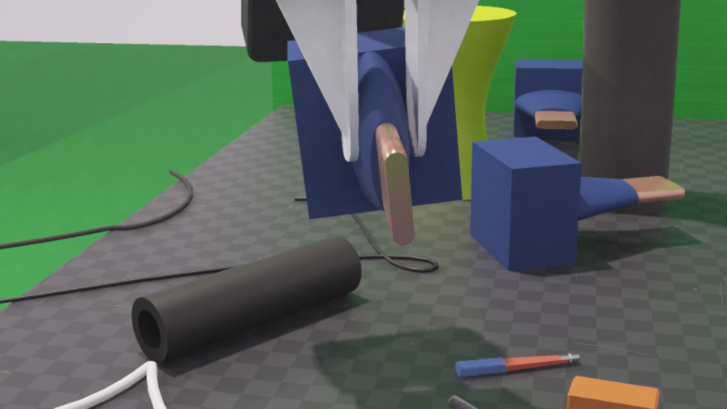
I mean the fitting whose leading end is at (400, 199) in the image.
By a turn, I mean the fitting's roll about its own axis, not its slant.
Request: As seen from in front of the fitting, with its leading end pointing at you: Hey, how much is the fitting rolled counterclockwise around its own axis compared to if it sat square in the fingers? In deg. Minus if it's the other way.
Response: 6.0

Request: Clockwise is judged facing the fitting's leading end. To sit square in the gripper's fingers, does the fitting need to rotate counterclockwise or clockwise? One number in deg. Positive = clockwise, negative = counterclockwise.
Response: 6.0
